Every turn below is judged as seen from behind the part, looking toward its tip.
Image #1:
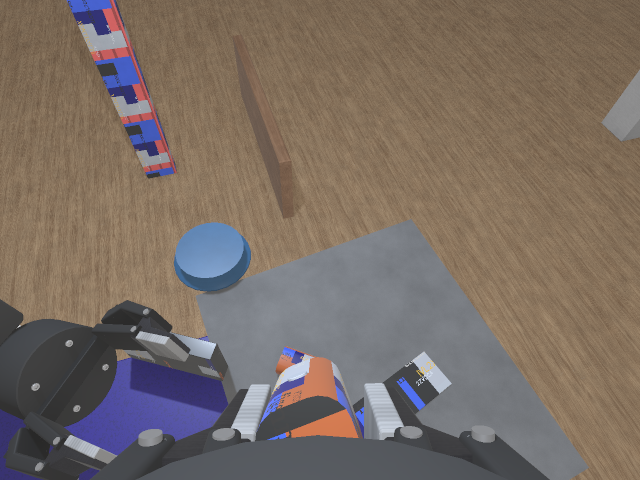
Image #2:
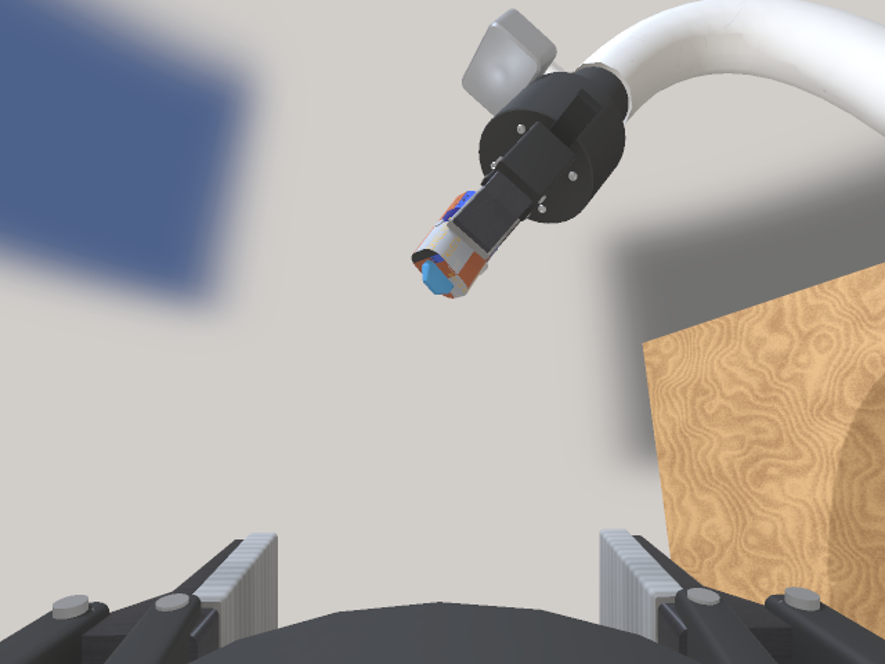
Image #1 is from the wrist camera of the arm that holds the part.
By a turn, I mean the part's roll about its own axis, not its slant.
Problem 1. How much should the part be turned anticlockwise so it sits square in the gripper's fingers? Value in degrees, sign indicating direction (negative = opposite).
-20
